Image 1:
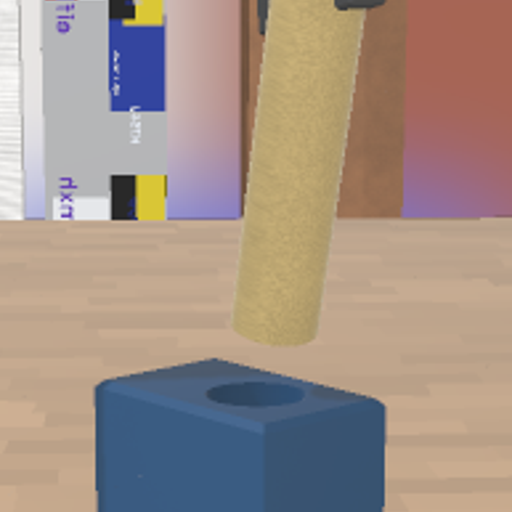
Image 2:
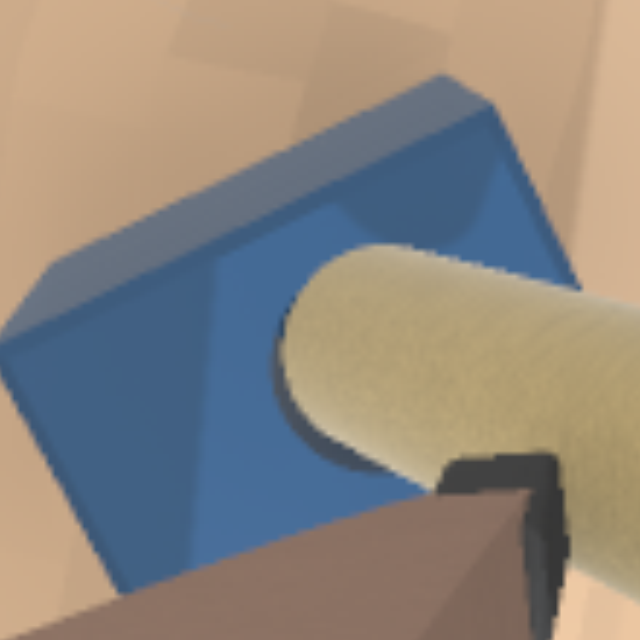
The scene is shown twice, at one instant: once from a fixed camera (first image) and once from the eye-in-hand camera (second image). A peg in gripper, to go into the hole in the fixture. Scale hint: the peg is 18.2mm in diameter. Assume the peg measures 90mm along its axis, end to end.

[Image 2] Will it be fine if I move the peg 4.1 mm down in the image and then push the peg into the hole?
No. Tilt the peg's back end 15.8 degrees left, pivoting on its tip. Then make that move, and slide it straight in.
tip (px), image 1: [274, 325]
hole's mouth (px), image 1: [256, 394]
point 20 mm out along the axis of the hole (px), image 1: [256, 298]
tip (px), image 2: [383, 347]
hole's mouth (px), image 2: [383, 365]
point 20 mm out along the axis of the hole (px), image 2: [394, 406]
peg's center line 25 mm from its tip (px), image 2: [486, 387]
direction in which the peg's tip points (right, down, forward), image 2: [-0.40, -0.13, 0.91]
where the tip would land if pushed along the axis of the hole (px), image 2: [375, 322]
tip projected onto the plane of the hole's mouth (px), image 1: [274, 392]
